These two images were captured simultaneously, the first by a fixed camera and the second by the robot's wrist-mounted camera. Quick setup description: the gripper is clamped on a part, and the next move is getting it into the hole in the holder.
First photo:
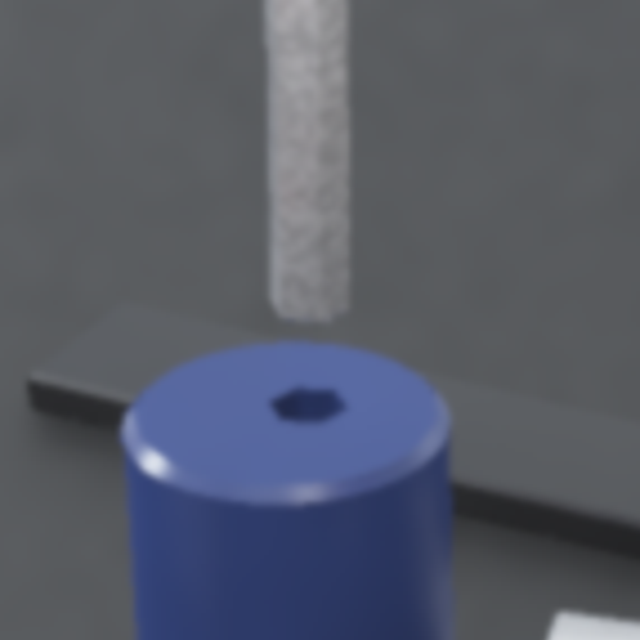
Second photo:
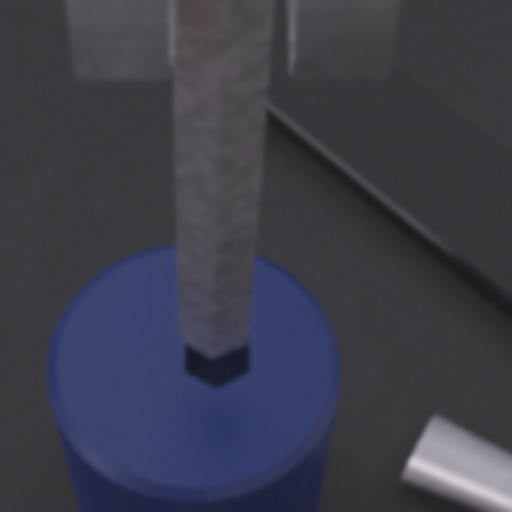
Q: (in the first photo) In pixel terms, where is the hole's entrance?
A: (308, 405)
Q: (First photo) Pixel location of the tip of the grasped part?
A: (310, 307)
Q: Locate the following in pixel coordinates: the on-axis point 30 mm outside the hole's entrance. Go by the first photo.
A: (297, 128)
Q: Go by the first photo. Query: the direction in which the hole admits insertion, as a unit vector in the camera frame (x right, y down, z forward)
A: [0.00, 0.85, 0.53]
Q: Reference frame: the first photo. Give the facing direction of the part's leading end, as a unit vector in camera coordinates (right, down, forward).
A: [-0.03, 0.83, 0.55]
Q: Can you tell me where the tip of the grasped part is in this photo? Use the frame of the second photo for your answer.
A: (214, 325)
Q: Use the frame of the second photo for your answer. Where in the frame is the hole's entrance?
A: (217, 355)
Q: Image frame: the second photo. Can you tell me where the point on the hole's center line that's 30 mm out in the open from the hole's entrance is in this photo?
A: (216, 204)
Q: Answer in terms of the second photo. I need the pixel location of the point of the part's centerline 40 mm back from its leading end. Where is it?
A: (222, 85)
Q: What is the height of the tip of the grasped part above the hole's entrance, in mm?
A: 12.2 mm
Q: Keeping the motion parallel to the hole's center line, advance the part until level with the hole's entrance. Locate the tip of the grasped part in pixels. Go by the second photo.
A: (214, 378)
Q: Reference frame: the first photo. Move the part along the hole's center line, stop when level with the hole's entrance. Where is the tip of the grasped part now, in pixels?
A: (314, 418)
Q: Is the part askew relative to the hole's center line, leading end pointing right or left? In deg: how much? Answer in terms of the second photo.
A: left, 1 degree
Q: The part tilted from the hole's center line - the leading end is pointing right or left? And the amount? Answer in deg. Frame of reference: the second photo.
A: left, 1 degree
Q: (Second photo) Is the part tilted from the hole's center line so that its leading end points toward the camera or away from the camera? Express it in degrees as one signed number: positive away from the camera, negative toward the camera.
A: 2
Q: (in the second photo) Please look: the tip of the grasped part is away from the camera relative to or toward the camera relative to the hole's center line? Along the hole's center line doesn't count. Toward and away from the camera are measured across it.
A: toward
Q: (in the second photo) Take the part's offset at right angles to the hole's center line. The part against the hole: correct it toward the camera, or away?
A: away
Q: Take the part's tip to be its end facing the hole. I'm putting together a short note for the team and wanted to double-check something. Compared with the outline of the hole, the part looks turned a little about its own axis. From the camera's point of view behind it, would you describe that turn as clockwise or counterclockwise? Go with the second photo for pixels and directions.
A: Clockwise
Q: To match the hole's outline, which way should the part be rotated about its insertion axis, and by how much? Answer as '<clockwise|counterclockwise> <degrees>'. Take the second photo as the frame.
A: counterclockwise 4
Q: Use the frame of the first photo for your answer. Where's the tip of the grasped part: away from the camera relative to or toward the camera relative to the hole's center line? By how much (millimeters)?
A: toward, 2.8 mm
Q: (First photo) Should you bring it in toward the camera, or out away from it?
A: Out away from it
